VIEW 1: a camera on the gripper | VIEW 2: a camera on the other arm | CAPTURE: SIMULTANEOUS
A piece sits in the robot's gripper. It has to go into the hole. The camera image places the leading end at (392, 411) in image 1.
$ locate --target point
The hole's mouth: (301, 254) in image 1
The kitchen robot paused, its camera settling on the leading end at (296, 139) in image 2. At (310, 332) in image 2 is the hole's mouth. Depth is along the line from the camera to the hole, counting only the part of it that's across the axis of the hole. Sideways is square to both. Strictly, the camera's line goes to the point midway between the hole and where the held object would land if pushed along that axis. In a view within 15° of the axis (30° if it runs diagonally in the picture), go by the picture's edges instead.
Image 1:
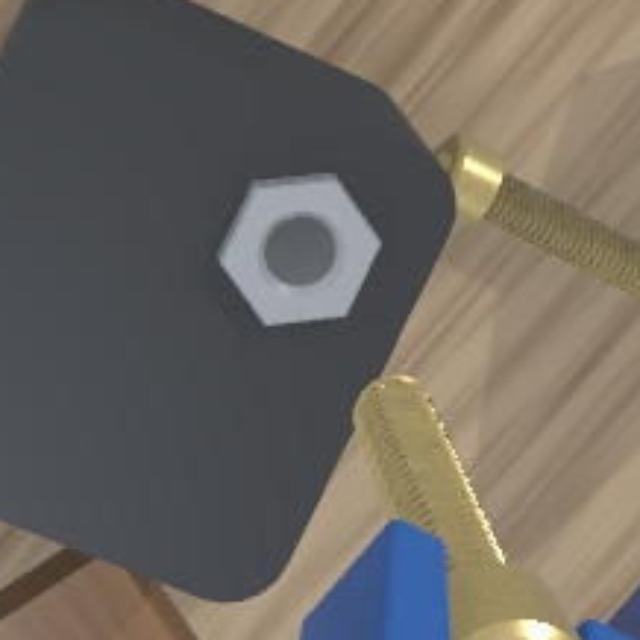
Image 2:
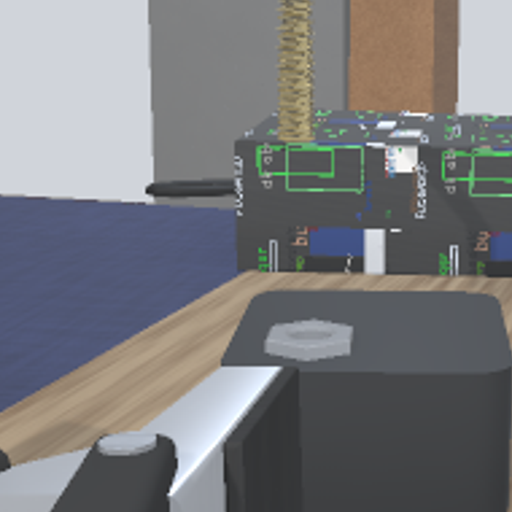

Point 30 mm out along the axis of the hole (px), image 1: (338, 359)
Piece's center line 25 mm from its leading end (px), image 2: (295, 18)
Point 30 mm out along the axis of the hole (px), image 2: (310, 198)
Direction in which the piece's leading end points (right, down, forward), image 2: [-0.04, 0.98, 0.22]
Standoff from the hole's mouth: 43 mm
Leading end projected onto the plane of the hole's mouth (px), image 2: (297, 334)
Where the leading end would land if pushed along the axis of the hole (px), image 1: (326, 248)
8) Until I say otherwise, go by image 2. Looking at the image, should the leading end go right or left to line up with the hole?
Right
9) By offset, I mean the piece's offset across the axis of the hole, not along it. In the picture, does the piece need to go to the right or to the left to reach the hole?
It needs to go to the right.
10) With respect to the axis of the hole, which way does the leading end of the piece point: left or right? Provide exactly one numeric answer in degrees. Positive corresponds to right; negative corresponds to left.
0.0
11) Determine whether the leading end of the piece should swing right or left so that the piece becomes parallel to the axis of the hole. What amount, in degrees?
0.0°
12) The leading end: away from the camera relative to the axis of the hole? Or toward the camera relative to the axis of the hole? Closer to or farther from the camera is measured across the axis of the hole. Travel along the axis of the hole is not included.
Toward
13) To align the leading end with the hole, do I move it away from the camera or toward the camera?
Away
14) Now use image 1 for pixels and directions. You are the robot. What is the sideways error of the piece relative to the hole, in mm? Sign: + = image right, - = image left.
+3 mm
